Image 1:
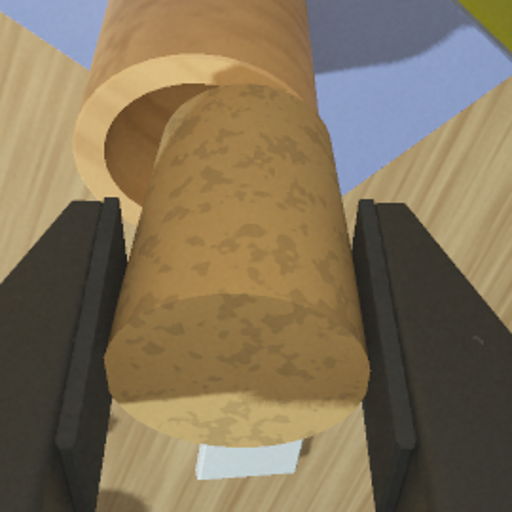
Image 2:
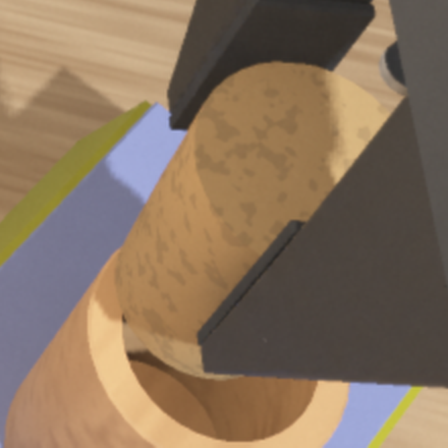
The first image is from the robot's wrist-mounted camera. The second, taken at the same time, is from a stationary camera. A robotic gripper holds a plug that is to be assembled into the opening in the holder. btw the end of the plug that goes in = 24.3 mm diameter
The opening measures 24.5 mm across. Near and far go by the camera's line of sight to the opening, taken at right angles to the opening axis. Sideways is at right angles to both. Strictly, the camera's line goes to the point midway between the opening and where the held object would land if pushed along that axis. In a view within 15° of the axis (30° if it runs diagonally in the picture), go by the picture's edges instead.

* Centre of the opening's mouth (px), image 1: (198, 158)
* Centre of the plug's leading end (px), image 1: (246, 152)
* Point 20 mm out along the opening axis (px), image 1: (189, 279)
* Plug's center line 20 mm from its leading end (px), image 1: (241, 273)
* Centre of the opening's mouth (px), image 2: (221, 343)
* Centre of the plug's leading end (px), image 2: (203, 291)
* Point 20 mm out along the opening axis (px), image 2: (285, 269)
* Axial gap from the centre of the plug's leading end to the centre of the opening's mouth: 0.5 mm
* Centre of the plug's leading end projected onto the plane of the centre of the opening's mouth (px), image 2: (202, 293)
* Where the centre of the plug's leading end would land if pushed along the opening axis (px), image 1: (246, 149)

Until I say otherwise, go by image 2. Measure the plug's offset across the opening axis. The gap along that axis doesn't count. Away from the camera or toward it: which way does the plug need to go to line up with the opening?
toward

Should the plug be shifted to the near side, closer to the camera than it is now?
Yes

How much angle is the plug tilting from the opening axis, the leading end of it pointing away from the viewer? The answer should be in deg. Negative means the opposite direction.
2

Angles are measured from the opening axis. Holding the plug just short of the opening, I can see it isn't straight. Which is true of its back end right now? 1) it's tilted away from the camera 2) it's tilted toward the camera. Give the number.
2

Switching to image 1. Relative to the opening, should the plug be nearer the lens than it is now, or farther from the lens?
Farther

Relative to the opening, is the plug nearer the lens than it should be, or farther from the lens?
Nearer
